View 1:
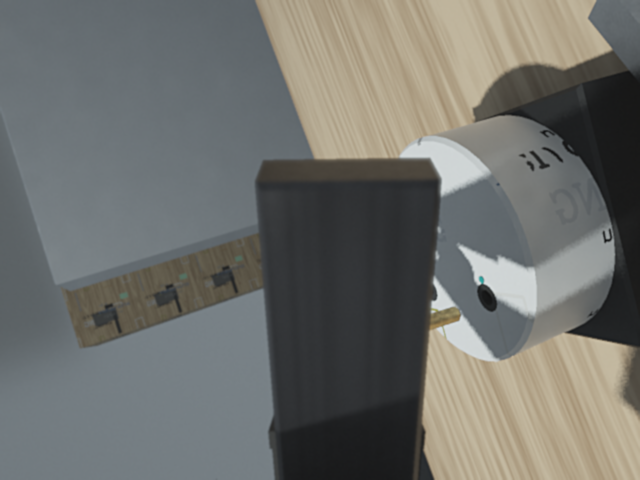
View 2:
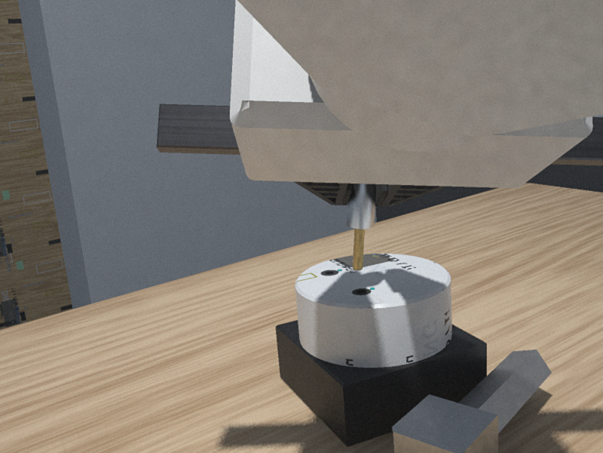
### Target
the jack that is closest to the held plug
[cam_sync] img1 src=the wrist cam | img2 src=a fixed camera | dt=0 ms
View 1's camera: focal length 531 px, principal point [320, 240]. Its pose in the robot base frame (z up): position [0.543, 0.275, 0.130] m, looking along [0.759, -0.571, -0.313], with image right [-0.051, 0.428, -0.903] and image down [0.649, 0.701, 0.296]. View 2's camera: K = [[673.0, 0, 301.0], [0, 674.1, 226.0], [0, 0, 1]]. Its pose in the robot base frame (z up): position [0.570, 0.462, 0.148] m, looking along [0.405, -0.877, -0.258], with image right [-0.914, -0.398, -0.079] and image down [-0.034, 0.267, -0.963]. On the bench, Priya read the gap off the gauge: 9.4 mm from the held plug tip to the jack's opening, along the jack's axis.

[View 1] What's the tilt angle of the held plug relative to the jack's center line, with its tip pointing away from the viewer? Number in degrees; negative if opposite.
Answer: 4

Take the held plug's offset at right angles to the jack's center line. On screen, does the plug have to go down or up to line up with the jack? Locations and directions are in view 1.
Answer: Up

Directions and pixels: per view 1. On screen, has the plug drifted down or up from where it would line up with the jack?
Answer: Down

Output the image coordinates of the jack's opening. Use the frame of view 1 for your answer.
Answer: [487, 297]

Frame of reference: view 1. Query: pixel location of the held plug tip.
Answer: [457, 313]

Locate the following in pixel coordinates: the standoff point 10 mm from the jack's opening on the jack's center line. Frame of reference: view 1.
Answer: [455, 310]

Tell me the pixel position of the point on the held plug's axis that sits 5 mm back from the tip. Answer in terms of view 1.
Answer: [441, 318]

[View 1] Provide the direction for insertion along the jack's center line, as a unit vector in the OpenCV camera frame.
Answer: [0.90, -0.30, 0.31]

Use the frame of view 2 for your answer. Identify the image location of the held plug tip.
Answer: [357, 269]

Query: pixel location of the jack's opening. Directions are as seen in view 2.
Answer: [361, 291]

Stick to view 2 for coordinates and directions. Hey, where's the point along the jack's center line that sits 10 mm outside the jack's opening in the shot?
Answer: [360, 267]

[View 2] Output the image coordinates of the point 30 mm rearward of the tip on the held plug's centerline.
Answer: [361, 194]

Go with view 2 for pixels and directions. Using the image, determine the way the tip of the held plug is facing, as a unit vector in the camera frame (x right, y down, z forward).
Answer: [-0.03, 0.96, 0.27]

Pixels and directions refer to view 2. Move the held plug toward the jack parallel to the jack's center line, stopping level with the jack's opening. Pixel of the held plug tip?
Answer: [358, 292]

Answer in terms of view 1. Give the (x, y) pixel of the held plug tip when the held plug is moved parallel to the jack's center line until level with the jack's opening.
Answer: [487, 301]

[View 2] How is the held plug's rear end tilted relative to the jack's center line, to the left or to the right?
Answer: Right

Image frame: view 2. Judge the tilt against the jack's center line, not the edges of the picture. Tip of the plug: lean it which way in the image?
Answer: Right

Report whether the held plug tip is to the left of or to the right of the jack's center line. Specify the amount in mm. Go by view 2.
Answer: Left, 1.1 mm

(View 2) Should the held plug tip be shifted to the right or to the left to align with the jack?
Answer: Right
